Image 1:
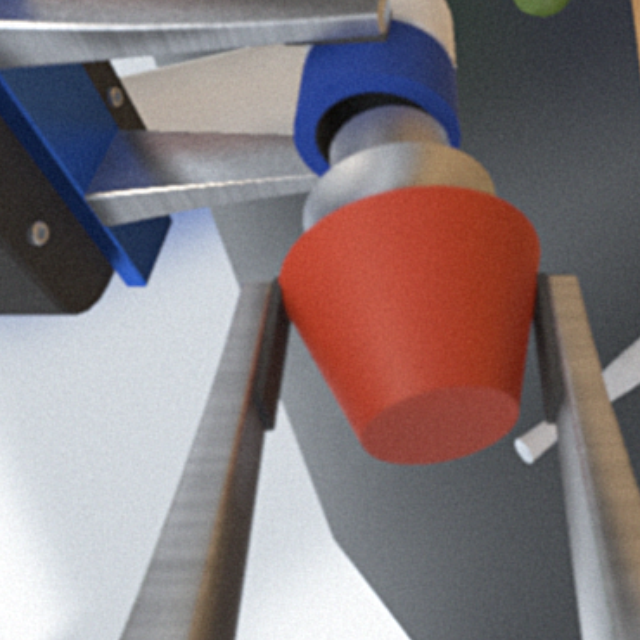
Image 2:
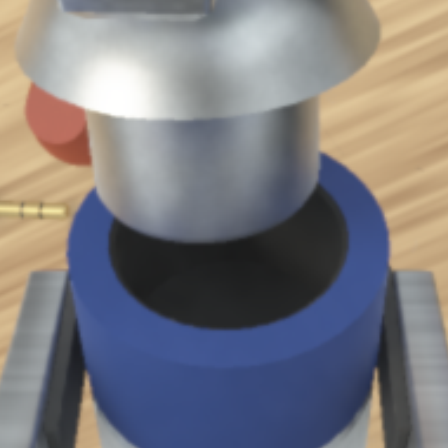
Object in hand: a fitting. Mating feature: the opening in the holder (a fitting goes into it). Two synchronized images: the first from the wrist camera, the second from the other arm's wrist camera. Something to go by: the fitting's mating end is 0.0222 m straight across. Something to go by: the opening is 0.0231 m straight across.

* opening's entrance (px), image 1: [377, 139]
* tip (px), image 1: [389, 150]
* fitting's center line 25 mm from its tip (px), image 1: [408, 252]
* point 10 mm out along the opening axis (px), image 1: [376, 177]
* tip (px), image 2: [207, 177]
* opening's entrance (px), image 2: [228, 234]
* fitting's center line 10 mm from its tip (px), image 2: [202, 89]
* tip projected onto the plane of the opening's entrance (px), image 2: [209, 215]
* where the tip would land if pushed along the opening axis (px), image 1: [389, 130]

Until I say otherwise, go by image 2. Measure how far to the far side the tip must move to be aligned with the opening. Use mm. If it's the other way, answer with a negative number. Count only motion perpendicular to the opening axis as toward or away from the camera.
-2.8

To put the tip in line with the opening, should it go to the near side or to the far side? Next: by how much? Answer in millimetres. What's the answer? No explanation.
2.8 mm to the near side

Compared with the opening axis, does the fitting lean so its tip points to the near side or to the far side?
near side

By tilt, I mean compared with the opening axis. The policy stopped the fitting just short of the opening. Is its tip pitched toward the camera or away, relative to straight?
Its tip is pitched toward the camera.

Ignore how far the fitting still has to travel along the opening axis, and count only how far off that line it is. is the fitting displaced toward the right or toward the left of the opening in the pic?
toward the left

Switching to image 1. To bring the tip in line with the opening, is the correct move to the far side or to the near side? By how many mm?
2.5 mm to the far side

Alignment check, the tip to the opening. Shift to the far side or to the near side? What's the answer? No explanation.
far side
